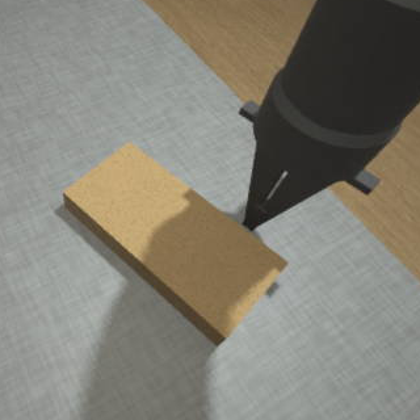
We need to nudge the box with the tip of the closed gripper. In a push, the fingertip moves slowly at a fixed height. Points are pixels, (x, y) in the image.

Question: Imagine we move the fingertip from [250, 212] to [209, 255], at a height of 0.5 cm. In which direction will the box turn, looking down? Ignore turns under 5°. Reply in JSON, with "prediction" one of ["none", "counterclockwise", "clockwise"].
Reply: {"prediction": "clockwise"}
